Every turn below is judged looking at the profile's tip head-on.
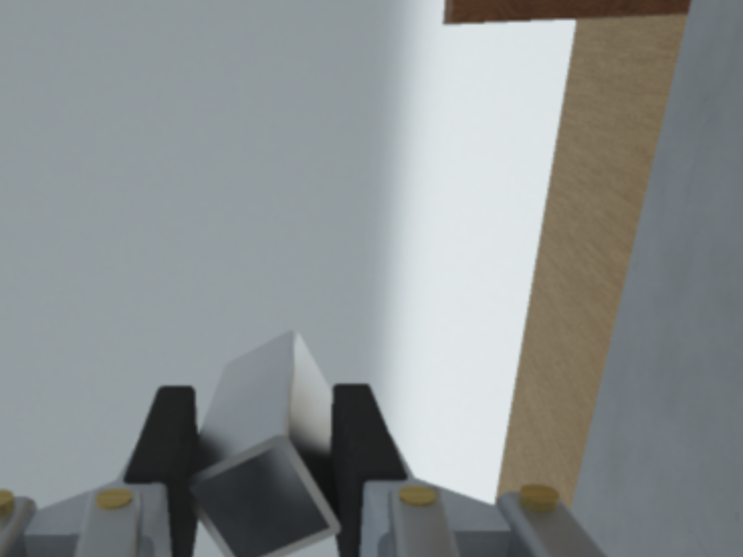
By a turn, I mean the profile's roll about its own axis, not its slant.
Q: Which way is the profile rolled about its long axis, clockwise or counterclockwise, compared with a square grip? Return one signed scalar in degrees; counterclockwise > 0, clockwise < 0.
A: -29
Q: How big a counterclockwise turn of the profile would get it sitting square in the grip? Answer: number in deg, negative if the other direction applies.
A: 29
